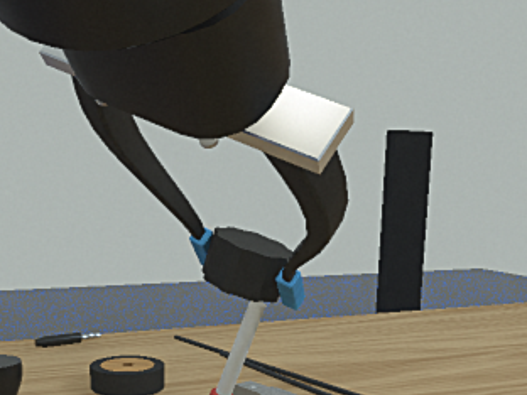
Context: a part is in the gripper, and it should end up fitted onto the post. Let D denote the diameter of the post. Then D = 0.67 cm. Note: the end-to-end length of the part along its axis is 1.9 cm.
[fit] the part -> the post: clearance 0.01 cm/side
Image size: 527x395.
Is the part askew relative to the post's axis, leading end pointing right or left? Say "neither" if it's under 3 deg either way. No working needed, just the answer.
neither
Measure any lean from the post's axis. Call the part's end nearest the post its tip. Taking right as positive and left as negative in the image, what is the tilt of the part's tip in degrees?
2.0°
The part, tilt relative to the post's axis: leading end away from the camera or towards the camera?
away
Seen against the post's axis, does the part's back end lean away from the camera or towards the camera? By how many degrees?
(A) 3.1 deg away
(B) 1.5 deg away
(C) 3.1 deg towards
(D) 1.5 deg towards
C
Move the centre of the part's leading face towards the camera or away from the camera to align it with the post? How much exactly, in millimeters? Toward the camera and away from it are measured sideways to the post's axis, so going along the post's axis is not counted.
Hard to tell from this view: probably between 7 mm towards and 5 mm away. I'd look again from closer, or from another side.
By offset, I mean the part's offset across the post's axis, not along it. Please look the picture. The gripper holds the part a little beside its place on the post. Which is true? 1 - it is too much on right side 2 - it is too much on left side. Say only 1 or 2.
2
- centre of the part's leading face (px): (240, 285)
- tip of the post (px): (258, 303)
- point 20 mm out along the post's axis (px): (275, 256)
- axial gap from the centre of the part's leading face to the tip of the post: 4 mm
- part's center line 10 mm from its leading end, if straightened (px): (249, 262)
